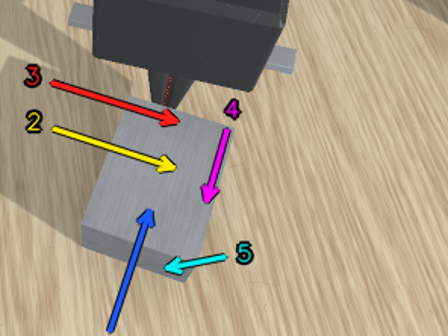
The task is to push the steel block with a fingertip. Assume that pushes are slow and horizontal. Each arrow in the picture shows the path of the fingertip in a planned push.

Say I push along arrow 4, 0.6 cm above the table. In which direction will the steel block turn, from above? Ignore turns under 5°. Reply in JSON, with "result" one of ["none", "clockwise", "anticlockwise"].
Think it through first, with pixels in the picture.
The push goes from [226, 130] to [206, 200].
In the picture, it goes mostly down.
The center of mass is at [156, 188]. Projected to the push's height, it's at [154, 198].
The push's line passes right of the center of mass.
Pushing down, right of the center of mass, turns it clockwise.
Answer: {"result": "clockwise"}
